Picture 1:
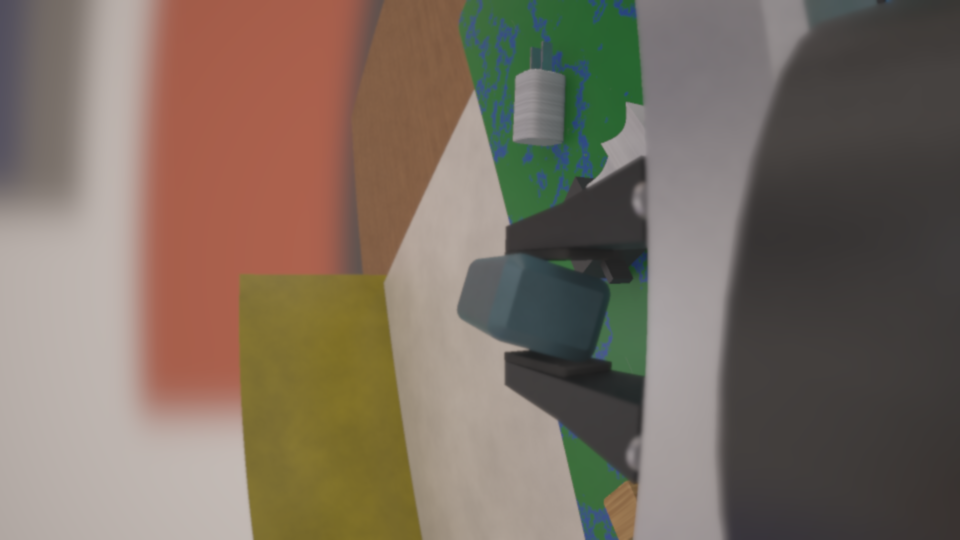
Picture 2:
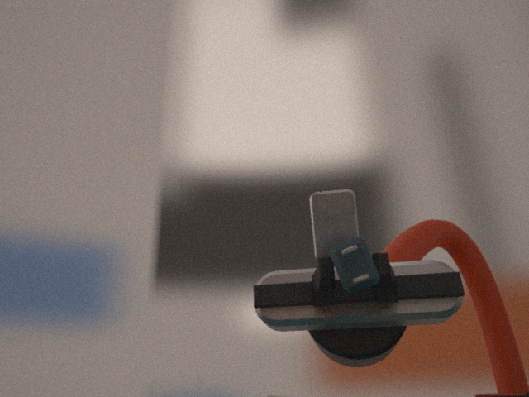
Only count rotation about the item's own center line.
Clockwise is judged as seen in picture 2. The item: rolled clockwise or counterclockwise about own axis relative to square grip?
counterclockwise

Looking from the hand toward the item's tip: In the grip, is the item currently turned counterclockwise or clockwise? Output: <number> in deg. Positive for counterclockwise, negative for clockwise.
-17
